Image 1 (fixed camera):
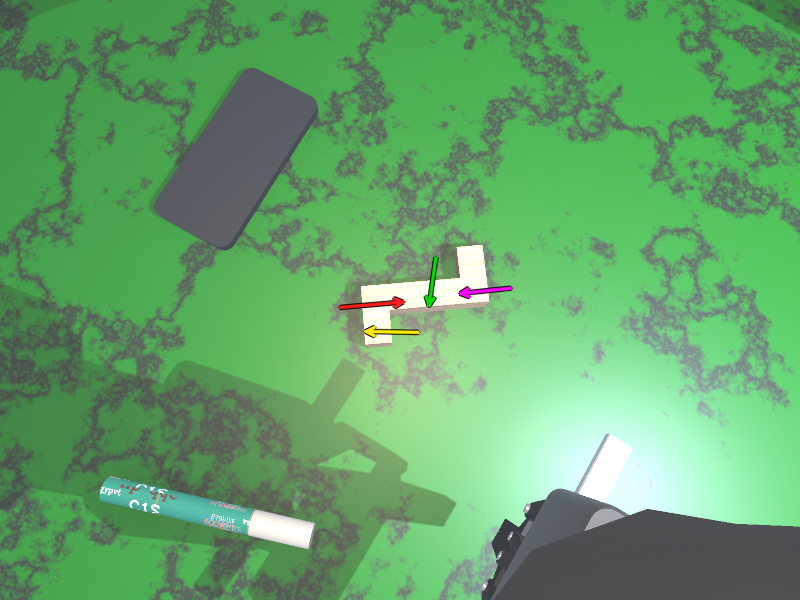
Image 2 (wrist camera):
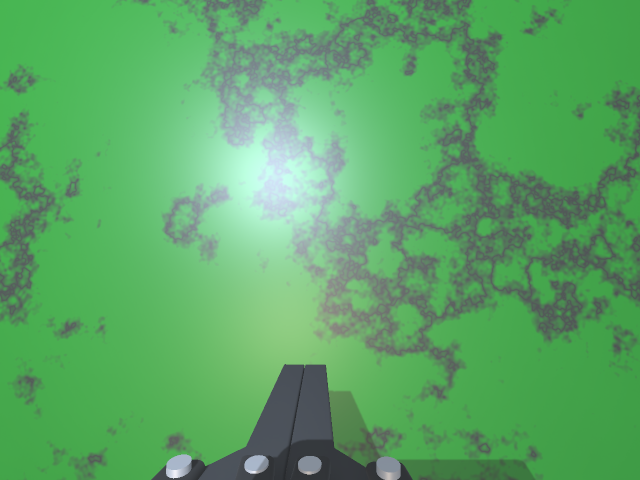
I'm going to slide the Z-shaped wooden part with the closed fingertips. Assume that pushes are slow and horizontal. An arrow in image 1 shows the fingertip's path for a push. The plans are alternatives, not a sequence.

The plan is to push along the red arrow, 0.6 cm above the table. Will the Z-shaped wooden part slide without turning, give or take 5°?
Yes

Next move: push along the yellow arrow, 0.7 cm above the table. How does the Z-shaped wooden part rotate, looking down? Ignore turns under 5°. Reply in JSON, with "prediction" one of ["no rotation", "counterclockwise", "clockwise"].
{"prediction": "clockwise"}

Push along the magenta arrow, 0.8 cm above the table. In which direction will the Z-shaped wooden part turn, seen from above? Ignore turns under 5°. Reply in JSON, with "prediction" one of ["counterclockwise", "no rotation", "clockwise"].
{"prediction": "no rotation"}
